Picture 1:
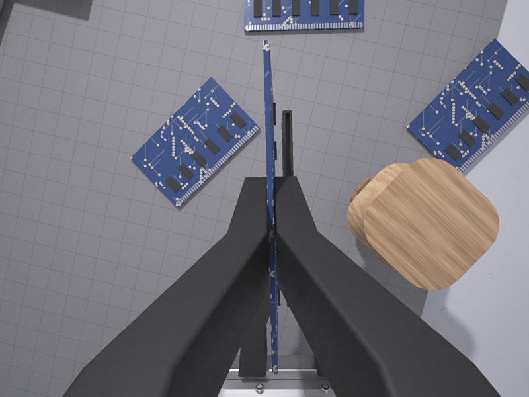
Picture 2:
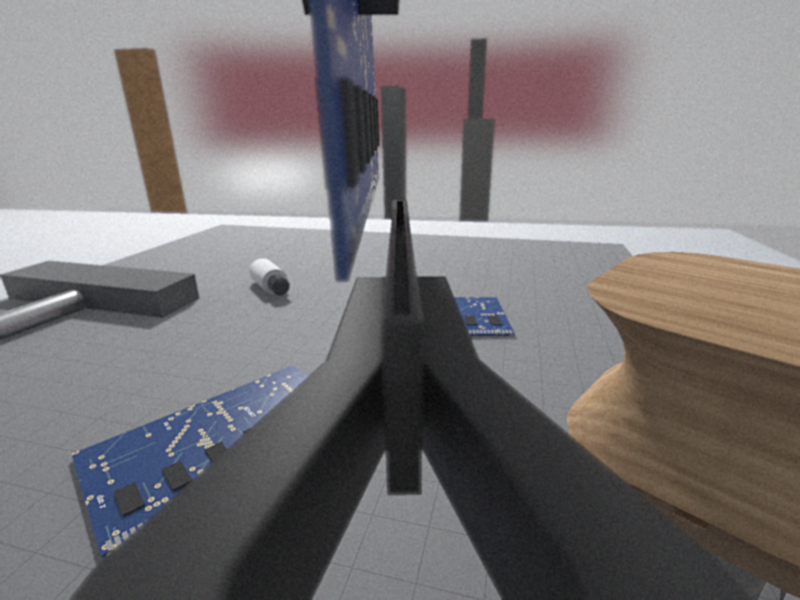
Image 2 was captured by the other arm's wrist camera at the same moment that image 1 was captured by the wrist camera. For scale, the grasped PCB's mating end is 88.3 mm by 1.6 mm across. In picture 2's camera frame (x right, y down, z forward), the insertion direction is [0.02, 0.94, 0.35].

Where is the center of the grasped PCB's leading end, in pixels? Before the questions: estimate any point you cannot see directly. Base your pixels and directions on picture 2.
(367, 207)

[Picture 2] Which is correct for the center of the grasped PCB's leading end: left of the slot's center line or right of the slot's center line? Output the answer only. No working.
left

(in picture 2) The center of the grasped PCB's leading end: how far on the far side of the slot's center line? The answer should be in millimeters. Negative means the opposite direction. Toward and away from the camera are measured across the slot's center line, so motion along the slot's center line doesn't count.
5

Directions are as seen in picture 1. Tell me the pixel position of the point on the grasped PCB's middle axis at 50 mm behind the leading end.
(271, 211)

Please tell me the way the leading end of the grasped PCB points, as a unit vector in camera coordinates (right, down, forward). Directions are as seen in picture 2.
[0.03, 0.92, 0.39]

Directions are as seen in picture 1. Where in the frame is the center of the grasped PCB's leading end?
(274, 199)

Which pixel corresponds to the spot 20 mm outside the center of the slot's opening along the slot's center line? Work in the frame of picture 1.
(292, 212)

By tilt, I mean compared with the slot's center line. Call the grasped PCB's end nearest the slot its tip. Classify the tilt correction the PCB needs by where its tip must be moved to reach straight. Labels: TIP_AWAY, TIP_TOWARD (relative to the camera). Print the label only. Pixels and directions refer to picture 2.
TIP_TOWARD

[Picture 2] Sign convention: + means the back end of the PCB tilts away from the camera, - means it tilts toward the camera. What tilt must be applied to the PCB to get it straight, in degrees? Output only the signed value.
+2

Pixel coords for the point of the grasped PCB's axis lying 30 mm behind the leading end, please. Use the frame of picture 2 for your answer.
(357, 44)

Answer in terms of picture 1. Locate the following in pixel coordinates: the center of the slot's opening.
(289, 209)

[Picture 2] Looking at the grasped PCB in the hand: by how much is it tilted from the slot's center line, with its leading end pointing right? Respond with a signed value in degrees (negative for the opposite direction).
1

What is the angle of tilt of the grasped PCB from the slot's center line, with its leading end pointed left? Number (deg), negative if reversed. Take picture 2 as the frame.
-1

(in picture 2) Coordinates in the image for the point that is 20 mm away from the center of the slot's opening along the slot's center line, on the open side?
(398, 124)

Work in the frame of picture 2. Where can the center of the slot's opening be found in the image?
(400, 230)

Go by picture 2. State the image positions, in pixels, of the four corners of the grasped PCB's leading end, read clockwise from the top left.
(373, 179), (379, 179), (350, 276), (337, 276)

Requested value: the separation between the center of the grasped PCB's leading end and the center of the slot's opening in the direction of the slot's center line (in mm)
4 mm

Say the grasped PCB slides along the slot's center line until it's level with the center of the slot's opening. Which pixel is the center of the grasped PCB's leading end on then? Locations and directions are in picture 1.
(274, 199)

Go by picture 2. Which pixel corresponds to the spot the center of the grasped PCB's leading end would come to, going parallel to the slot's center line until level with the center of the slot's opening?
(368, 226)
